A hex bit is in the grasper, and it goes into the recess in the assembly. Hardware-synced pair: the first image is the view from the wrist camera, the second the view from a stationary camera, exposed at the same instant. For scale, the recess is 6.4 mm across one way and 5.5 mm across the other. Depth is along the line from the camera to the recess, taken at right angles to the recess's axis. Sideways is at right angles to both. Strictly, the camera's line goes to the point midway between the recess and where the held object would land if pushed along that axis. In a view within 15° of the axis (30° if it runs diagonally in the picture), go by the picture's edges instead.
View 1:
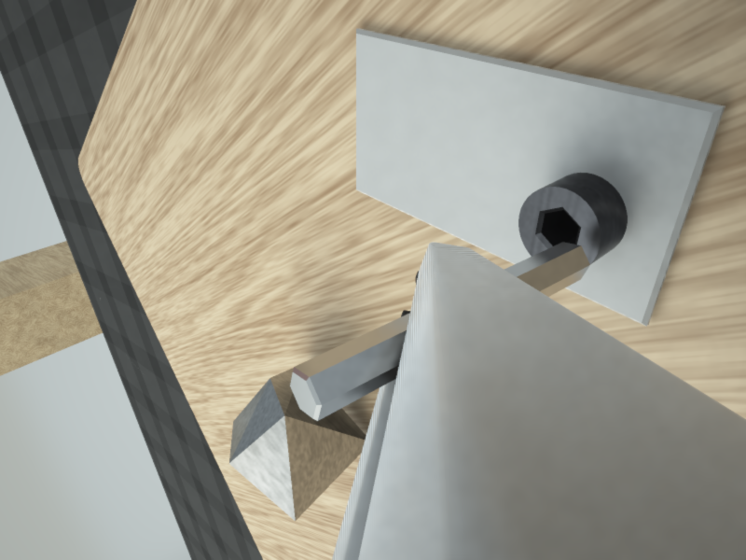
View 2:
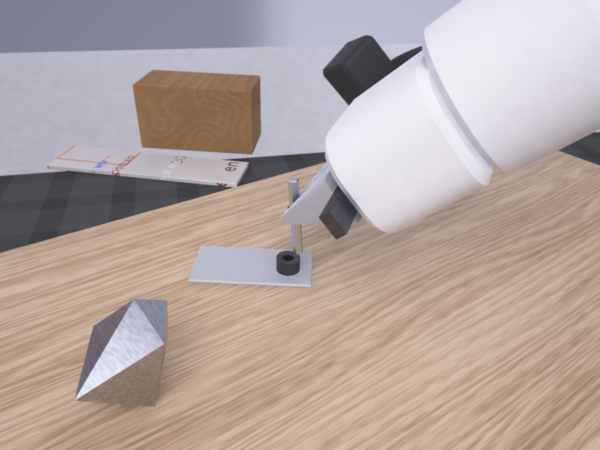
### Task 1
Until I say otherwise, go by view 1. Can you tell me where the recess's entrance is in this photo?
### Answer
(557, 231)
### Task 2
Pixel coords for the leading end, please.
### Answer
(573, 260)
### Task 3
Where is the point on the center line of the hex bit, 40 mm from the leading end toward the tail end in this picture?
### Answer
(329, 382)
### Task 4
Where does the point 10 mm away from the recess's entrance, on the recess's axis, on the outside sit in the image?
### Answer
(516, 254)
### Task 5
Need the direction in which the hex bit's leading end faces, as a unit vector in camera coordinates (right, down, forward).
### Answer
[0.78, -0.32, 0.54]
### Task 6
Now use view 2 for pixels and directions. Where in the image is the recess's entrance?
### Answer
(288, 257)
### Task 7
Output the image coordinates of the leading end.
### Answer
(298, 252)
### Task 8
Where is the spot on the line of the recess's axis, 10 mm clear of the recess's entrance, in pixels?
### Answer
(288, 242)
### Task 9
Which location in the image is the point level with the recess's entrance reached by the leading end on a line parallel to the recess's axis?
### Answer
(297, 258)
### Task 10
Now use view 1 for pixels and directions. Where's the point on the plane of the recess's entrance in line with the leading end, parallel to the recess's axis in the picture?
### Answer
(589, 249)
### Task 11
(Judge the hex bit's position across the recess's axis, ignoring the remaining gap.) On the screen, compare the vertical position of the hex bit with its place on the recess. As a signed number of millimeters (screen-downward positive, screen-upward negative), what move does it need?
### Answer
-4.5 mm
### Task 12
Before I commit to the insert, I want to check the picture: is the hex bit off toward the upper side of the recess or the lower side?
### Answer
It's off toward the lower side in the picture.
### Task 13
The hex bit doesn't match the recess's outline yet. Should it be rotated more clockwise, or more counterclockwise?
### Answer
It should be rotated more counterclockwise.
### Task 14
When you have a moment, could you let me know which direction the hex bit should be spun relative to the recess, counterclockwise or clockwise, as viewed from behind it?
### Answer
Counterclockwise
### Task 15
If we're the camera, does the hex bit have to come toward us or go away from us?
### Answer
away from us
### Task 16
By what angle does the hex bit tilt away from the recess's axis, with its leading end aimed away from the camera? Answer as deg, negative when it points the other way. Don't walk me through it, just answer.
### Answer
-2.1
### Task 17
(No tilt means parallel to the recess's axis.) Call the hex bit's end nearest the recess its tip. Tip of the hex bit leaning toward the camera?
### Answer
Yes
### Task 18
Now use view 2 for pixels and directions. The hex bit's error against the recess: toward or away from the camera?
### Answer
Toward
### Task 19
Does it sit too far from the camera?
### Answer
No.
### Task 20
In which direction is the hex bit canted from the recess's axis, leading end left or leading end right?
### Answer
right
